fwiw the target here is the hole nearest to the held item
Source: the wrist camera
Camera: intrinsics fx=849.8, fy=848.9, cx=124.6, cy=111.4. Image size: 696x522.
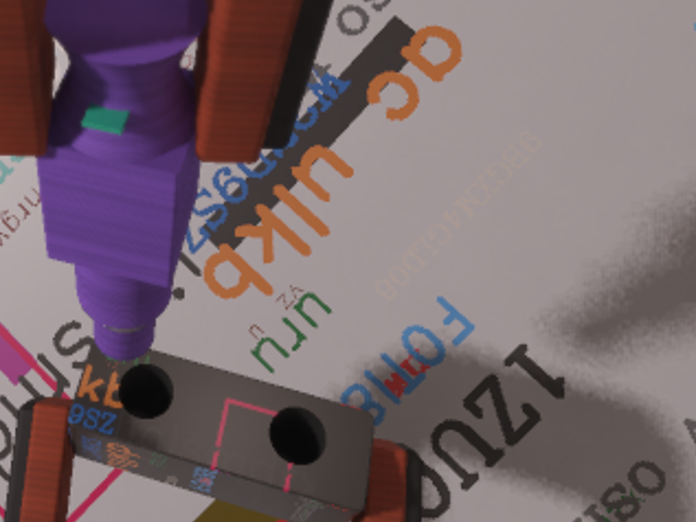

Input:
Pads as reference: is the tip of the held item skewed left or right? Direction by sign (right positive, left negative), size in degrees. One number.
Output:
1
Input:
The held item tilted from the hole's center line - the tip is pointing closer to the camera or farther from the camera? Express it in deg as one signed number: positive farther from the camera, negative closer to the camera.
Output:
-6
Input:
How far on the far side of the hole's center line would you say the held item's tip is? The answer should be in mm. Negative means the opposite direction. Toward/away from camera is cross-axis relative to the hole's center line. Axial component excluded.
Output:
1.5
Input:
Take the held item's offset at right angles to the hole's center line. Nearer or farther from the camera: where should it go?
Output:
nearer
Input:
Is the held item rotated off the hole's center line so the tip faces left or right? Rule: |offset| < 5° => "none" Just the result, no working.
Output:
none
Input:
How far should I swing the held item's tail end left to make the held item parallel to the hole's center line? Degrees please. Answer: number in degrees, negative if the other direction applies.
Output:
-2
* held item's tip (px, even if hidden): [124, 333]
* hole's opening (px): [146, 391]
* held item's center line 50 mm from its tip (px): [124, 170]
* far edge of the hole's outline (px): [148, 363]
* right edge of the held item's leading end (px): [153, 336]
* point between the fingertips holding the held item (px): [123, 109]
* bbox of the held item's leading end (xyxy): [95, 308, 153, 360]
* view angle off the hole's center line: 18°
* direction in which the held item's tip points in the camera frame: [0.00, 0.68, 0.73]
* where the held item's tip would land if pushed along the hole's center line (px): [121, 381]
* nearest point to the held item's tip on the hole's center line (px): [152, 344]
